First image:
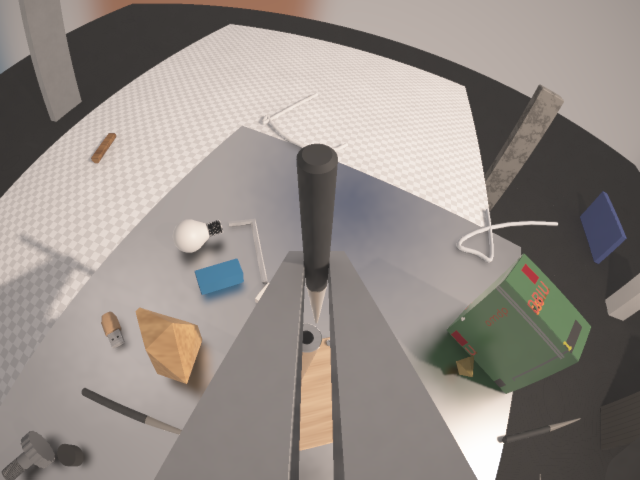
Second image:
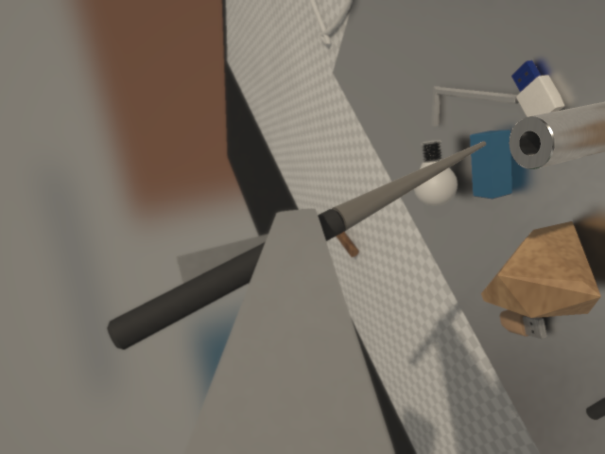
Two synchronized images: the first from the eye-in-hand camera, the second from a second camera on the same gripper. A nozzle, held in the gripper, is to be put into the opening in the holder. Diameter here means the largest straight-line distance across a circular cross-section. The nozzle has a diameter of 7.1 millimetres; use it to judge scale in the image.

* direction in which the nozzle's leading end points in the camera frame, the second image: [0.84, -0.43, 0.32]

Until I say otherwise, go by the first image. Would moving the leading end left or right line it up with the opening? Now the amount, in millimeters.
left, 1.8 mm

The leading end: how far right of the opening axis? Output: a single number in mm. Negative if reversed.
+1.8

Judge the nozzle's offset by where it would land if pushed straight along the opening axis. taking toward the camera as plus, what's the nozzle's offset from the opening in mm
-2.4 mm

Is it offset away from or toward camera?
Away
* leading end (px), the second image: [484, 143]
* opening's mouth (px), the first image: [306, 337]
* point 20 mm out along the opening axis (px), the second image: [480, 154]
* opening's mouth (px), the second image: [529, 143]
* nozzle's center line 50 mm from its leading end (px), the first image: [316, 287]

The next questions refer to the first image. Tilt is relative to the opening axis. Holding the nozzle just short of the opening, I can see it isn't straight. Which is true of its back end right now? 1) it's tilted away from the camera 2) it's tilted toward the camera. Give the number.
2

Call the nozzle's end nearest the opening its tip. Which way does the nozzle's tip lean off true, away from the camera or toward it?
Away
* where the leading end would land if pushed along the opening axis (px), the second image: [528, 134]
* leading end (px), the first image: [316, 322]
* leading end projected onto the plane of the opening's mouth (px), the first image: [311, 334]
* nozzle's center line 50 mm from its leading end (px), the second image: [353, 211]
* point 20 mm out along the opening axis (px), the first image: [311, 323]

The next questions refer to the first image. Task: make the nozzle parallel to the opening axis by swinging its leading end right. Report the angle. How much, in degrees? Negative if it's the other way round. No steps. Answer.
-5
